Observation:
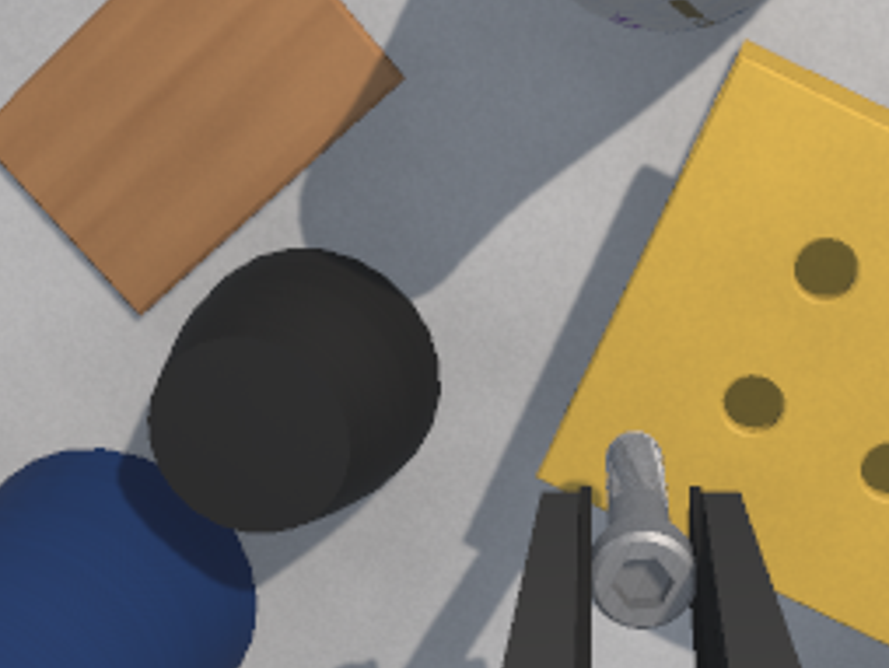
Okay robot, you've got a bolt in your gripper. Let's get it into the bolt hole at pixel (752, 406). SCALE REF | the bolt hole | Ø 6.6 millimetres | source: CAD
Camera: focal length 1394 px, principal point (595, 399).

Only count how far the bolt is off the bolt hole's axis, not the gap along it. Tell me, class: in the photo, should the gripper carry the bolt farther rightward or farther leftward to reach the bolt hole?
It should carry it farther rightward.
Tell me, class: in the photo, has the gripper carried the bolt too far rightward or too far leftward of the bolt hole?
It has carried it too far leftward.
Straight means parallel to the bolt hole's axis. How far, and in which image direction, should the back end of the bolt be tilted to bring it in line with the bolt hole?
8° to the left
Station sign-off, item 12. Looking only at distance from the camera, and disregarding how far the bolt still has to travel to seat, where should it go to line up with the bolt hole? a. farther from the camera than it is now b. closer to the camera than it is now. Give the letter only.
b
